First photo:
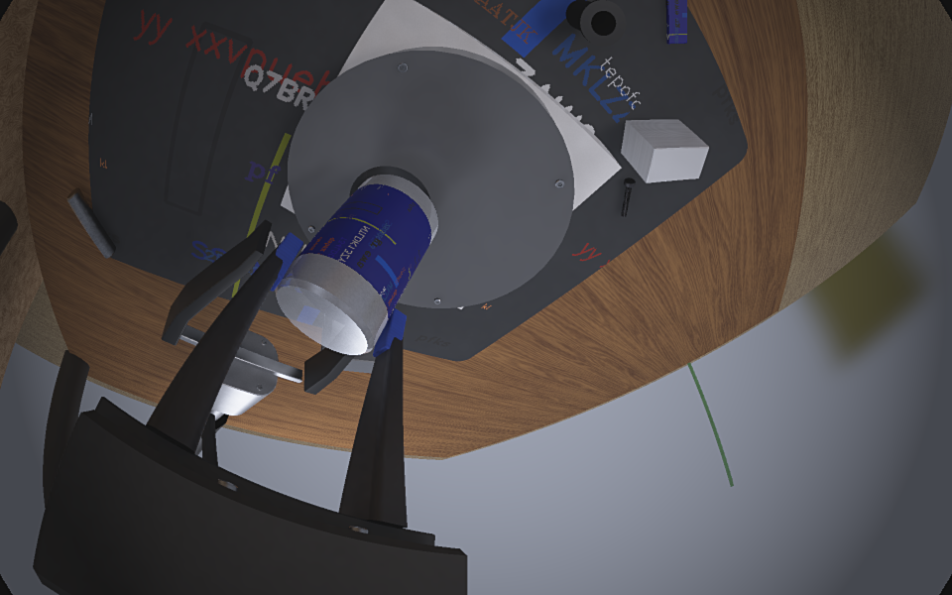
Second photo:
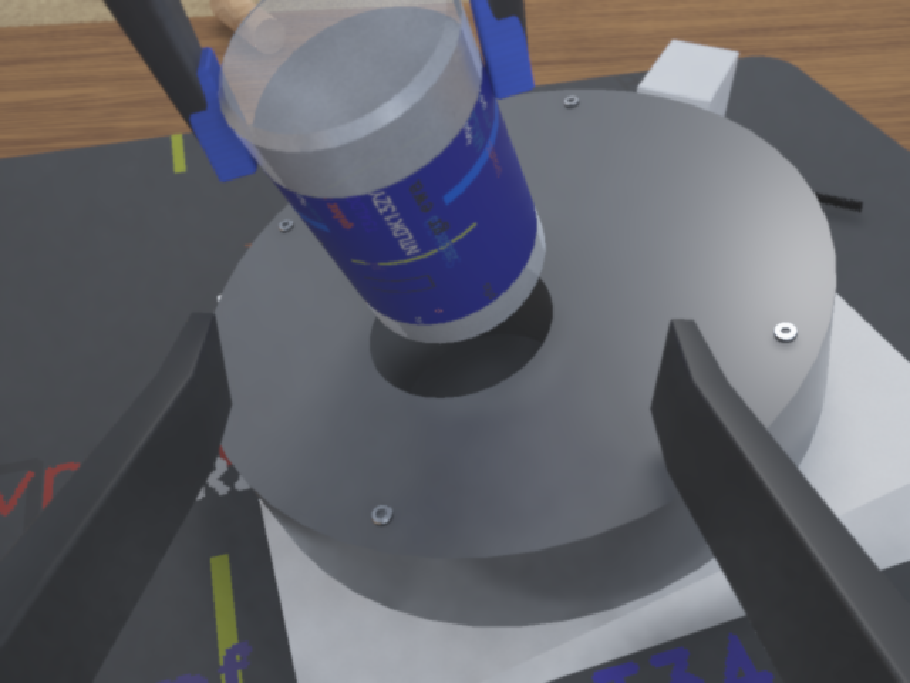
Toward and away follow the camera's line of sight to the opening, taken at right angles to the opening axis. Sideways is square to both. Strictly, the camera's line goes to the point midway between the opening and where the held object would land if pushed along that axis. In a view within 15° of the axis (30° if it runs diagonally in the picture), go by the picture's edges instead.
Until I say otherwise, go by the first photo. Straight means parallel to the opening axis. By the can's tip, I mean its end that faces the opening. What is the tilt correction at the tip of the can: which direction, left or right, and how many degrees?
Left, 8°
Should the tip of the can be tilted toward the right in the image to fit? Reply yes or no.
no
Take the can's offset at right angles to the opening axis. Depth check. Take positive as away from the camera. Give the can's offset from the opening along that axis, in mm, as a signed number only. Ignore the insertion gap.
-6.8
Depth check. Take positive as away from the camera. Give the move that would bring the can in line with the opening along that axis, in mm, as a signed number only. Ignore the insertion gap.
+6.8
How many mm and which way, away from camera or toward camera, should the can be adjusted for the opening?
6.8 mm away from the camera.
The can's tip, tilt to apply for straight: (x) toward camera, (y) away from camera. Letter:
y
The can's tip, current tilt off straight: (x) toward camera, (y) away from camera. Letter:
x
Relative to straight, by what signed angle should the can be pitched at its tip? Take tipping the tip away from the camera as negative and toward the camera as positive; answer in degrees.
-11°
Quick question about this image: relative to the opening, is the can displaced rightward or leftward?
It's displaced rightward.
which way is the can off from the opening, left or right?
right
